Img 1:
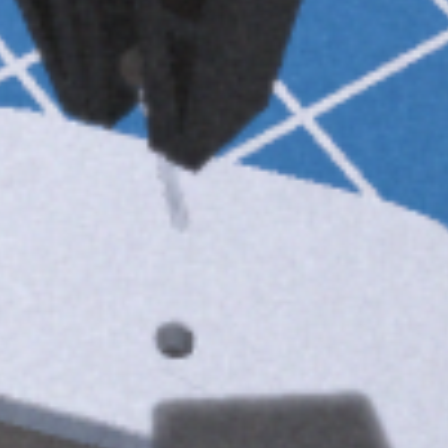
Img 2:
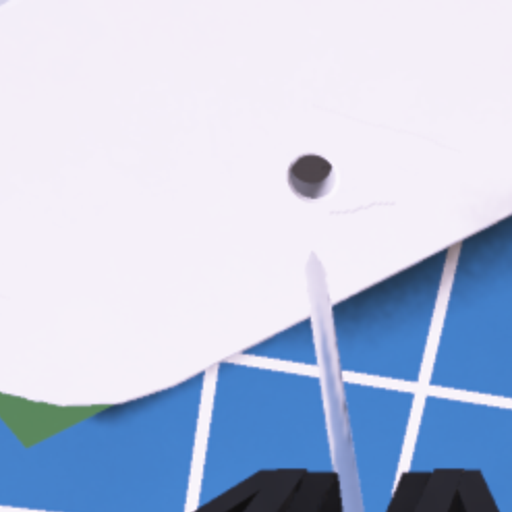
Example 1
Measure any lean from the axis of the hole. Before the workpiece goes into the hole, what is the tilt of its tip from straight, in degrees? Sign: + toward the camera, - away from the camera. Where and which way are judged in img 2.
+16°

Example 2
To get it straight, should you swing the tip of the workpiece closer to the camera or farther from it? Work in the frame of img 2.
farther

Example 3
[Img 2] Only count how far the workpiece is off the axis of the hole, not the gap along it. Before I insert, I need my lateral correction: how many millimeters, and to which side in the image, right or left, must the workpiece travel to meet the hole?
1.2 mm, right

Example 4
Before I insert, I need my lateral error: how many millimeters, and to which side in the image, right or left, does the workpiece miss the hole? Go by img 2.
1.2 mm, left
